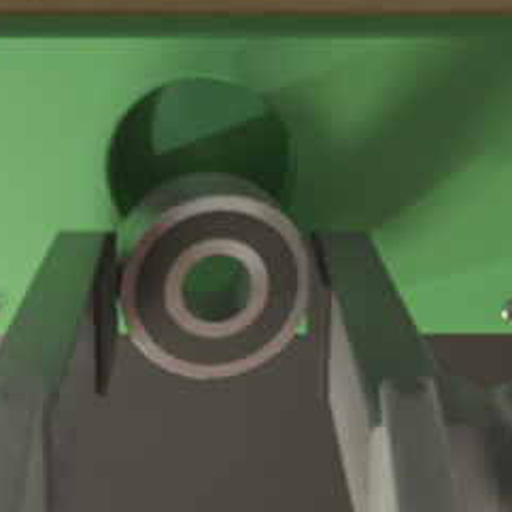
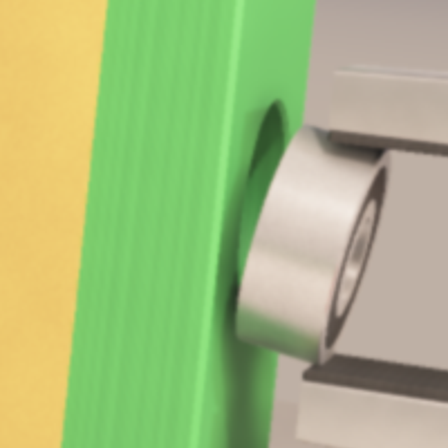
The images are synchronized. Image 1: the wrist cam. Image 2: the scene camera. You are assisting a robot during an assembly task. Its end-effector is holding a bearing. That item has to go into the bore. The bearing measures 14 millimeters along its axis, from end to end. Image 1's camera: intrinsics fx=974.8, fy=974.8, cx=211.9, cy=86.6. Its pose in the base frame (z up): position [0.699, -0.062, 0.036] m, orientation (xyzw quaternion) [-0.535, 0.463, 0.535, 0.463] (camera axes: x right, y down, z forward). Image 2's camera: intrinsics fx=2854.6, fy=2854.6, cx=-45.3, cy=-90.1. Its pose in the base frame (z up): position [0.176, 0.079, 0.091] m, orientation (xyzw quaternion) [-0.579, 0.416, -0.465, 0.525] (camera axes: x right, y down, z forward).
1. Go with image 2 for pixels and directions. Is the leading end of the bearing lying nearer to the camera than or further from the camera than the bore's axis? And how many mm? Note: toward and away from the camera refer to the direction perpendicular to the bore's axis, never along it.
nearer, 17.3 mm
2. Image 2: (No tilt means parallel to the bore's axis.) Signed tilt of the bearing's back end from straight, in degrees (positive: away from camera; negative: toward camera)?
+2°
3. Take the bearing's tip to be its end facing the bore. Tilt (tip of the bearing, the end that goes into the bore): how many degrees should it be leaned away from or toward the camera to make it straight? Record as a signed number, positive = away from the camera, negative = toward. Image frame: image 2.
2°
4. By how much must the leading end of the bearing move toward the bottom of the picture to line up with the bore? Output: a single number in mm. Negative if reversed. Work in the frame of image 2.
-2.8
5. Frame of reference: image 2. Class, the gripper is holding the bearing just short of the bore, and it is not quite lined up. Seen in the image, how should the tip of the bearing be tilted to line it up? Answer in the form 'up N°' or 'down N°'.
down 10°
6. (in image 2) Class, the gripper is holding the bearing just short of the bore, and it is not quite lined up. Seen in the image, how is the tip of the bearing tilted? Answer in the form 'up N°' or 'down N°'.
up 10°
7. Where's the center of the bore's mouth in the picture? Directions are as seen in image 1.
(201, 168)
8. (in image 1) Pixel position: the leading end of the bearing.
(205, 259)
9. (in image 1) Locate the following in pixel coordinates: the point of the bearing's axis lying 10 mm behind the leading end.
(213, 280)
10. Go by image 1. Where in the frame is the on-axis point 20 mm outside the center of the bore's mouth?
(199, 202)
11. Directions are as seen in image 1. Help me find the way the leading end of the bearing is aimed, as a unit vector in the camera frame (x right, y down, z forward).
[-0.17, -0.22, 0.96]
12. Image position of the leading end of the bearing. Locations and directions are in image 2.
(274, 231)
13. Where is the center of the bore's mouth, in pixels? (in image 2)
(265, 213)
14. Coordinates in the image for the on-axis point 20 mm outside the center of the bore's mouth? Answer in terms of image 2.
(383, 229)
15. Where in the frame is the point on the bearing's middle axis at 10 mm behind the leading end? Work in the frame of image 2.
(333, 251)
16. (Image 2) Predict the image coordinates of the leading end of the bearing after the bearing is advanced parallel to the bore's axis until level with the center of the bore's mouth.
(243, 227)
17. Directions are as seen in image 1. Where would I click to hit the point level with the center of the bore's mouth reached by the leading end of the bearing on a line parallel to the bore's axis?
(205, 249)
